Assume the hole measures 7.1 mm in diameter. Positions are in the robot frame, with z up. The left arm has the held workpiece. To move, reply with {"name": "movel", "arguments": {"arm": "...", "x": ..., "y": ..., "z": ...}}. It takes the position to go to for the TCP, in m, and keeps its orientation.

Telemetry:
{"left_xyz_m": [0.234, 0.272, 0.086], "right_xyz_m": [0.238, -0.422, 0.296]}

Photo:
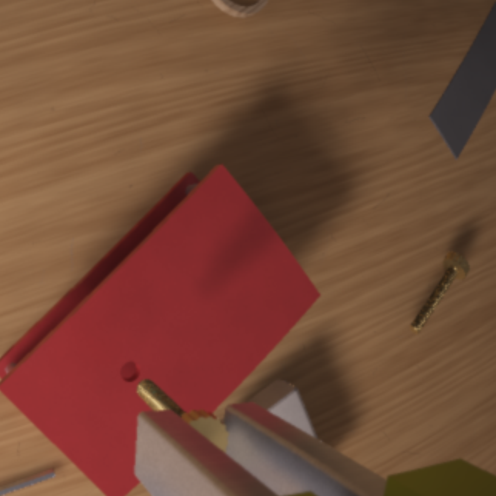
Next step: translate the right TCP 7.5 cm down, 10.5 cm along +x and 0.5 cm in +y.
{"name": "movel", "arguments": {"arm": "right", "x": 0.343, "y": -0.417, "z": 0.221}}
